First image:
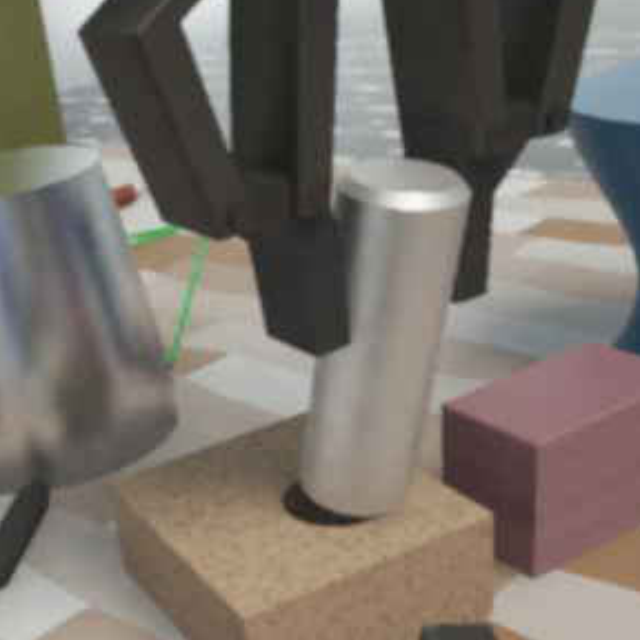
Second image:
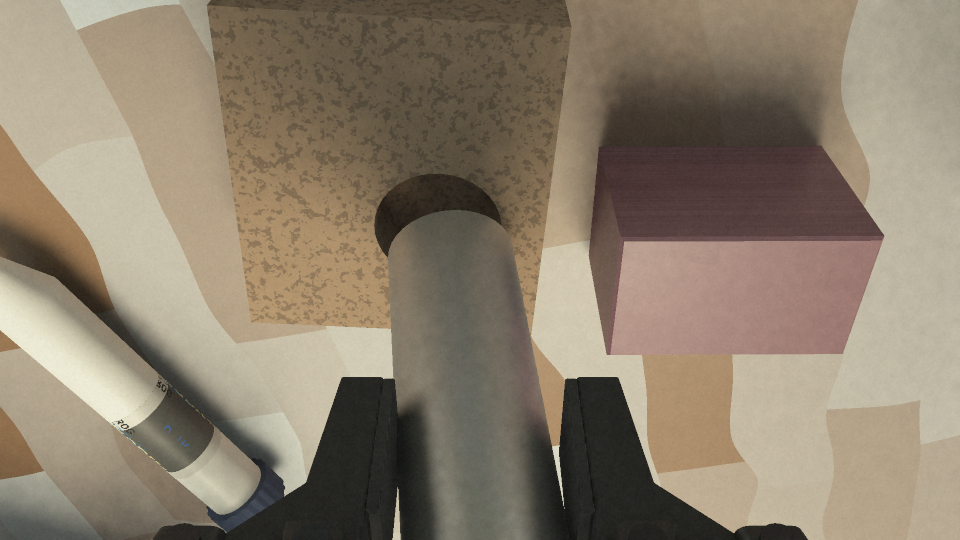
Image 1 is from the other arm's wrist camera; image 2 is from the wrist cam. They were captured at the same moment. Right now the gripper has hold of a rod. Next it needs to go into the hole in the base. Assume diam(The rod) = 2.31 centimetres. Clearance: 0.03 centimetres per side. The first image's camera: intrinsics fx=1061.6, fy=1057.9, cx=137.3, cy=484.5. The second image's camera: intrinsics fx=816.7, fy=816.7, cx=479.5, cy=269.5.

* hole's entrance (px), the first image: (337, 497)
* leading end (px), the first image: (354, 490)
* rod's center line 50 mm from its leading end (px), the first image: (390, 266)
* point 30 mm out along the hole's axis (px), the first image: (327, 368)
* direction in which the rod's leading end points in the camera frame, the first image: [-0.01, 0.83, 0.56]
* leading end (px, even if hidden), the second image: (450, 249)
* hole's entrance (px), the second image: (438, 229)
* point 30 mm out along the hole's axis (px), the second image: (430, 336)
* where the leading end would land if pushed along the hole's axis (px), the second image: (450, 243)
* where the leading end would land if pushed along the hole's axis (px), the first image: (355, 499)
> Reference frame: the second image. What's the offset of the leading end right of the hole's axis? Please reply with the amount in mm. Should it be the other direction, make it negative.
2.5
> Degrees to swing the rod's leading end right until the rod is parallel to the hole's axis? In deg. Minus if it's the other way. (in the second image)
7
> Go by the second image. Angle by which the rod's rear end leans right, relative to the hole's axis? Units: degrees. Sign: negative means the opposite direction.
7
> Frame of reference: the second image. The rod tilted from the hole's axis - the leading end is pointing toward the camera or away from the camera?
toward
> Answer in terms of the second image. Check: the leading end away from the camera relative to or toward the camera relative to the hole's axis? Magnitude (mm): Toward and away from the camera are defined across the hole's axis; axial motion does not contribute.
away, 3.0 mm
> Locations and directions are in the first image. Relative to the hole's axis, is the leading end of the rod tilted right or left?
left
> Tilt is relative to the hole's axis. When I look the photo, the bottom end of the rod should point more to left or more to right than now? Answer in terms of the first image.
right
